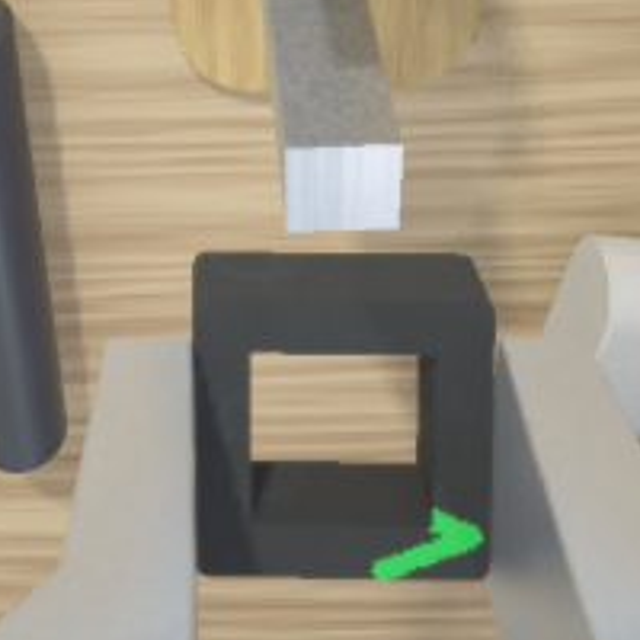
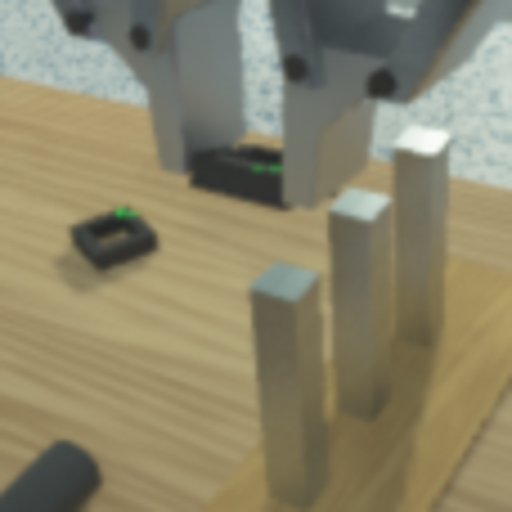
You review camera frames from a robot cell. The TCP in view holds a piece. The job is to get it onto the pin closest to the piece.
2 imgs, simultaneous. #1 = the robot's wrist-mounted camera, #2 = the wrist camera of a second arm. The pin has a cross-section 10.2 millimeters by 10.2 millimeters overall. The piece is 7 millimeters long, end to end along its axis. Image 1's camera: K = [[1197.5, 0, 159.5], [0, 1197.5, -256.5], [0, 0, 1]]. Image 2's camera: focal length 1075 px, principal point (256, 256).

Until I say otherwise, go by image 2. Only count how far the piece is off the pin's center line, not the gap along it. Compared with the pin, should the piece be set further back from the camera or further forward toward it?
Further forward
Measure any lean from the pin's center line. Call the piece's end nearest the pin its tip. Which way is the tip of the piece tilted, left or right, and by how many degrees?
Left, 10 degrees
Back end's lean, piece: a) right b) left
a
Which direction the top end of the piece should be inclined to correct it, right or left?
It should be inclined to the left.
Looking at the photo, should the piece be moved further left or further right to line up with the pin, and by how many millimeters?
Further right, 2.7 mm
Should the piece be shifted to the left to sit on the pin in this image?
No
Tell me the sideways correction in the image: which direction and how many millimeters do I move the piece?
Right, 2.7 mm
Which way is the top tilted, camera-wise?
Away from the camera.
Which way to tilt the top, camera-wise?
Toward the camera.
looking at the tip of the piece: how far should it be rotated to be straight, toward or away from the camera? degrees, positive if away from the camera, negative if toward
+18°
